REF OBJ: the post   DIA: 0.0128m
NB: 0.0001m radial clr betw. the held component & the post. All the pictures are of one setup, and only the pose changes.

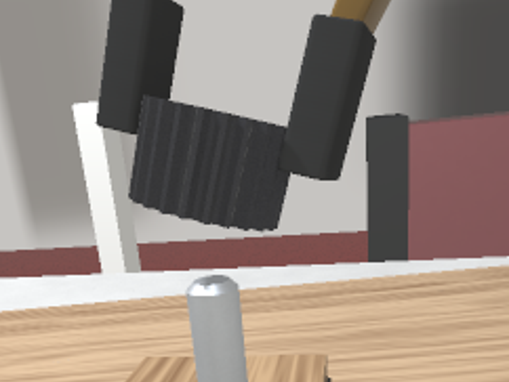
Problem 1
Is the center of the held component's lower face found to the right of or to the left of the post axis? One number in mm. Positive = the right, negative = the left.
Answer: 0.1
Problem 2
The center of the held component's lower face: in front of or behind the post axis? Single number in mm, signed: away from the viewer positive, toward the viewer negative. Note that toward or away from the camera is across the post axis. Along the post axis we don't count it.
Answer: 2.8
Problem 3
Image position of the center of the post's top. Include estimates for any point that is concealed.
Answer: [211, 280]
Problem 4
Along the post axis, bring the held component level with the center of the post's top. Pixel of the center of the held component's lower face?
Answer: [211, 277]
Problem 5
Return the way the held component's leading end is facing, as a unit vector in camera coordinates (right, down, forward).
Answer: [-0.21, 0.92, 0.33]

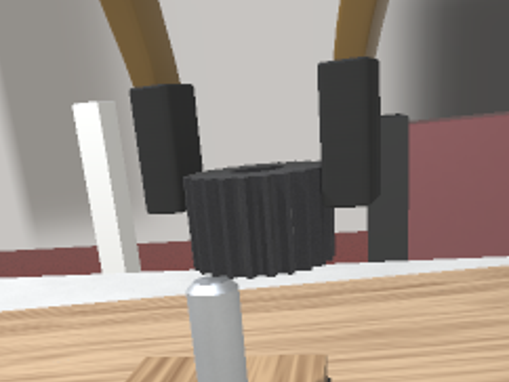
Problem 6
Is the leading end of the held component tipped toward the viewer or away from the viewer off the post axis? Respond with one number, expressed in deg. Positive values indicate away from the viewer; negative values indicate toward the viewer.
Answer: 0
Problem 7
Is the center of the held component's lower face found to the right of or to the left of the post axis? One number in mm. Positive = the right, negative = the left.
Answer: 13.4
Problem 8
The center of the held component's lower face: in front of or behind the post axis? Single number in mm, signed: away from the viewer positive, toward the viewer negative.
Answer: 8.1
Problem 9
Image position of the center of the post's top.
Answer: [211, 280]
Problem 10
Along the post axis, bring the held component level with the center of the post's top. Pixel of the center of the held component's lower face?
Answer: [264, 266]
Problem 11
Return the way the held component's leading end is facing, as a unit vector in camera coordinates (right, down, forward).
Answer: [0.10, 0.93, 0.35]

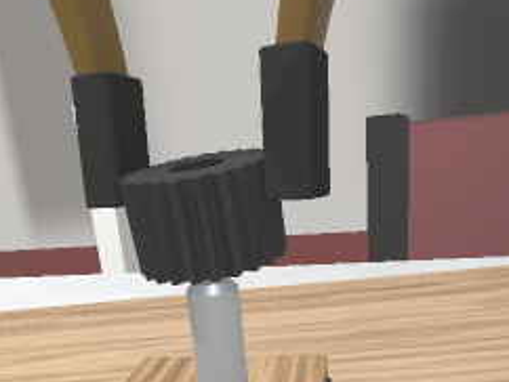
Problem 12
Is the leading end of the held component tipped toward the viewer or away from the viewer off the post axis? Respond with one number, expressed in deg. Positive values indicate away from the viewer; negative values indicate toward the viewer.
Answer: 4
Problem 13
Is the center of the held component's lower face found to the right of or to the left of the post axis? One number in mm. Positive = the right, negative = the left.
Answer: 1.2
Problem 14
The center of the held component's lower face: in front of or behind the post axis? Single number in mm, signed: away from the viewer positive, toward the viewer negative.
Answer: 2.1
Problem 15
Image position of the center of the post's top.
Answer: [211, 280]
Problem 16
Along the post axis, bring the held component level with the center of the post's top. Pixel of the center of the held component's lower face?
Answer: [216, 277]
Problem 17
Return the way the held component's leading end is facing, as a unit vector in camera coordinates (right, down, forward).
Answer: [0.17, 0.89, 0.42]

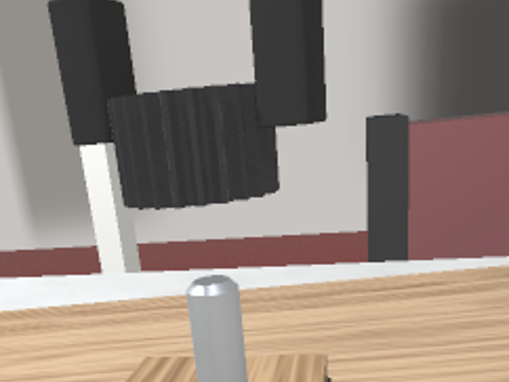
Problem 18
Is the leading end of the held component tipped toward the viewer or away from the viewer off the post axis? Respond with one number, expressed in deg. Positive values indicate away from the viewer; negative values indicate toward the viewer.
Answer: 0
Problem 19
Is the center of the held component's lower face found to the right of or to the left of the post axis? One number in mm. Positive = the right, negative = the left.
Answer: 0.0
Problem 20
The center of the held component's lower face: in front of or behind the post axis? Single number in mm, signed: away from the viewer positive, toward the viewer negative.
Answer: 0.0
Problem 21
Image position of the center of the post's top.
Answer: [211, 280]
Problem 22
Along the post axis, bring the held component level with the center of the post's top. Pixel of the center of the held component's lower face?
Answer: [211, 280]
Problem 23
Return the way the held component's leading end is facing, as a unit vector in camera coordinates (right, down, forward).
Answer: [0.10, 0.93, 0.35]

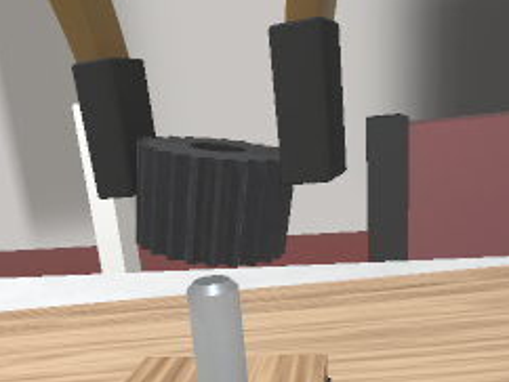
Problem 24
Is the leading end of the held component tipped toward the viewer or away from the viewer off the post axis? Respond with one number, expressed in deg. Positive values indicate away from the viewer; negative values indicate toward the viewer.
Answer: 5
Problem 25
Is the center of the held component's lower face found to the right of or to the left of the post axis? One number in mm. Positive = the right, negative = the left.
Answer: 0.8
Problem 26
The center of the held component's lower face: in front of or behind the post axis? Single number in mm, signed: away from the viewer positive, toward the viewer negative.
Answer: 1.9
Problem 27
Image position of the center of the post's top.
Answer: [211, 280]
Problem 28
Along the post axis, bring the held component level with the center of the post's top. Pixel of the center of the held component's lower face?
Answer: [214, 277]
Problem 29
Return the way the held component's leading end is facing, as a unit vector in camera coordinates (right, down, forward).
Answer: [-0.09, 0.90, 0.42]

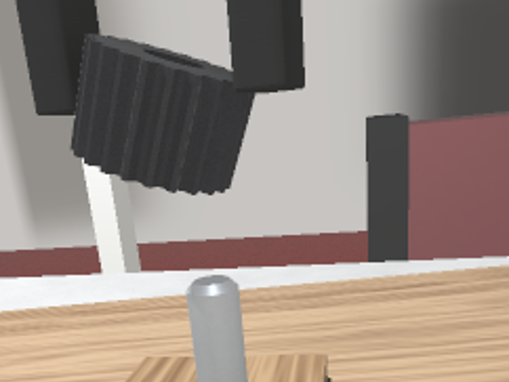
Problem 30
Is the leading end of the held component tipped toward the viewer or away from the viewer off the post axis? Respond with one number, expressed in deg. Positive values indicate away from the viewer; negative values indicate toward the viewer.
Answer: 11
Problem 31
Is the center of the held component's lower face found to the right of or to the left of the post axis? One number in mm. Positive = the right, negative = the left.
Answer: -10.0
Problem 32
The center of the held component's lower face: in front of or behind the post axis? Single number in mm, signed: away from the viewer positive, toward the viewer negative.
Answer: -0.7
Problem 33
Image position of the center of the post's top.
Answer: [211, 280]
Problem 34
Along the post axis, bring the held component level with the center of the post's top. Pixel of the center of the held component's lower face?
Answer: [169, 285]
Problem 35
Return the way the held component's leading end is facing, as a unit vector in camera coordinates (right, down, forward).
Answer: [-0.26, 0.84, 0.47]

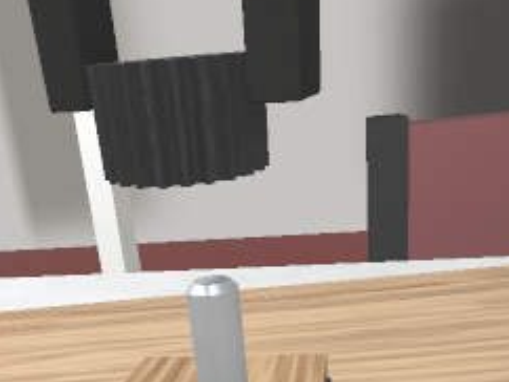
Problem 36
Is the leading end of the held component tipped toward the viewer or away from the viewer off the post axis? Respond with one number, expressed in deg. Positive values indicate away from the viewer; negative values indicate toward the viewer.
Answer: 6
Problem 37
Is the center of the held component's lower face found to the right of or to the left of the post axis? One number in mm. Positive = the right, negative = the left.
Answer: -2.5
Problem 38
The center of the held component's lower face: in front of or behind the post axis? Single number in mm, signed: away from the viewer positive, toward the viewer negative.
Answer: -4.3
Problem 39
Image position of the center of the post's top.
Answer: [211, 280]
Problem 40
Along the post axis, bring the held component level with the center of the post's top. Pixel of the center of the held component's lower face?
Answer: [201, 285]
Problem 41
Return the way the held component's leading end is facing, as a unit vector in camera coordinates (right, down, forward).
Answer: [0.08, 0.89, 0.45]

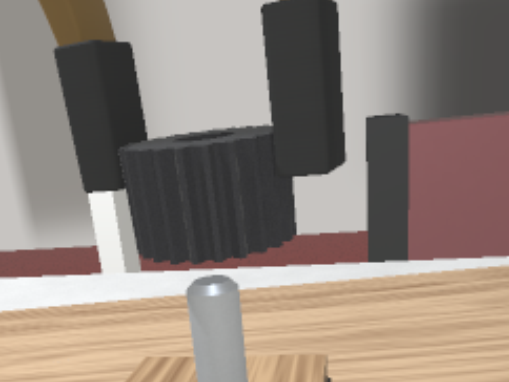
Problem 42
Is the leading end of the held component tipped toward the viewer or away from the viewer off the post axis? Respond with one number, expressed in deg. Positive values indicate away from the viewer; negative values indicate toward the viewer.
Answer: 3
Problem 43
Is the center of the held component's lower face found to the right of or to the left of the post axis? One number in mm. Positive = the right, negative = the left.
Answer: 2.3
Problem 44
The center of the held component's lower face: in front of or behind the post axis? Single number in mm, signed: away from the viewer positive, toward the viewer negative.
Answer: -6.4
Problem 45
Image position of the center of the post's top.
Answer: [211, 280]
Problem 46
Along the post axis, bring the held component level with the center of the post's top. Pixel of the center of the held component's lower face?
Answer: [221, 286]
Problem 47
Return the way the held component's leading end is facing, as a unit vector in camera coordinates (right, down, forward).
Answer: [0.12, 0.91, 0.40]
